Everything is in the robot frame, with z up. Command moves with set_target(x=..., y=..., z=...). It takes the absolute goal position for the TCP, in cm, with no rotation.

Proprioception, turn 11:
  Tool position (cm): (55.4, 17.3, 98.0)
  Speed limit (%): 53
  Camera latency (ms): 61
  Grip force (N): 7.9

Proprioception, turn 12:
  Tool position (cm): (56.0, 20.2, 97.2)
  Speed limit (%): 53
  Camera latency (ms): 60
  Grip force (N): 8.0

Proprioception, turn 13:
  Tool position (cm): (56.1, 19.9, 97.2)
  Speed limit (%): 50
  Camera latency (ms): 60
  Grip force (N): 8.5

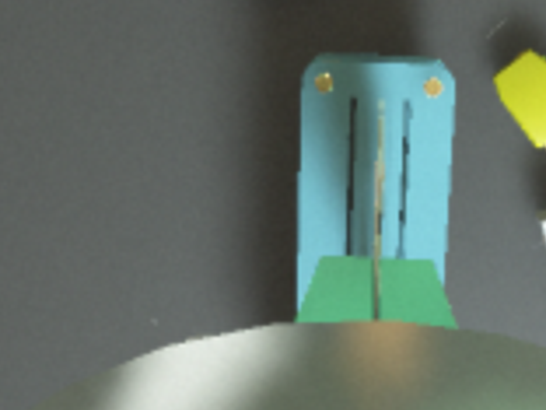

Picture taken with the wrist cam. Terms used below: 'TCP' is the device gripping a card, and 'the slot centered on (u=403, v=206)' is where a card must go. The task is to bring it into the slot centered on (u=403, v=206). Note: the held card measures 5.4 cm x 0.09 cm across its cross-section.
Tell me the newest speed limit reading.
50%
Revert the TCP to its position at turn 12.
set_target(x=56.0, y=20.2, z=97.2)
